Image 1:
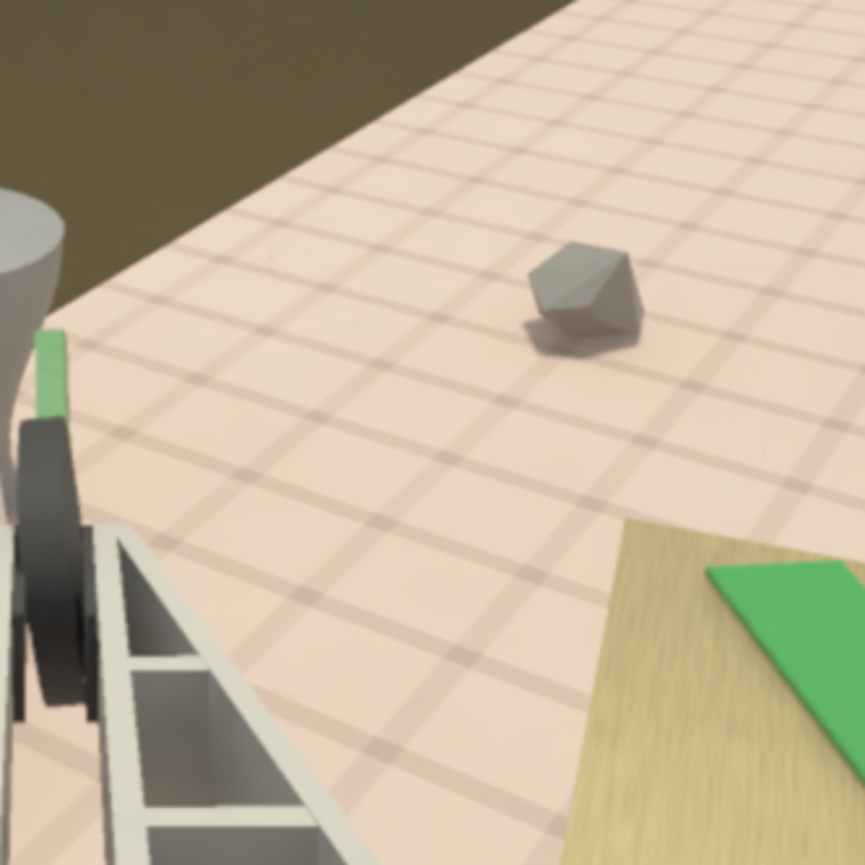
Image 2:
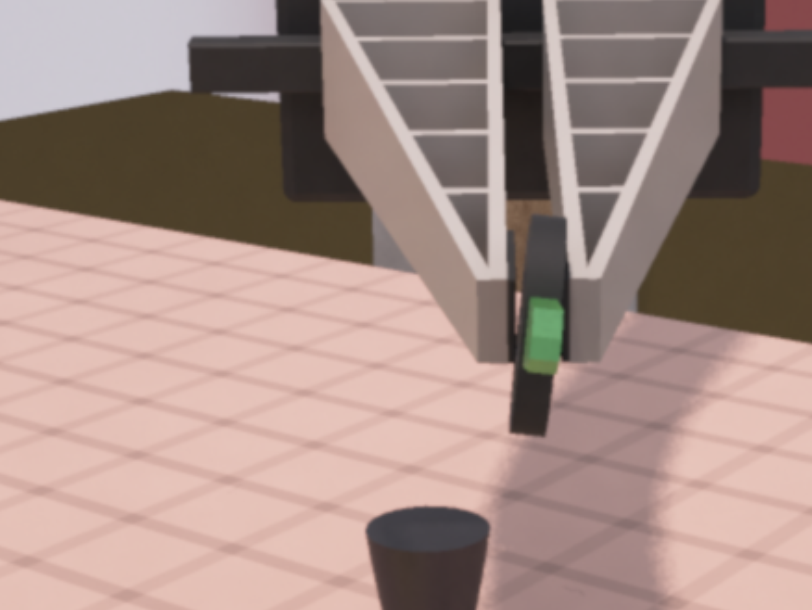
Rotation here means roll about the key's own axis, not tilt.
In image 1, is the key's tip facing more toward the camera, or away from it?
Away

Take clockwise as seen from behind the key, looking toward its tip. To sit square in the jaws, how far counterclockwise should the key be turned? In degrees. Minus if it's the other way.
-7
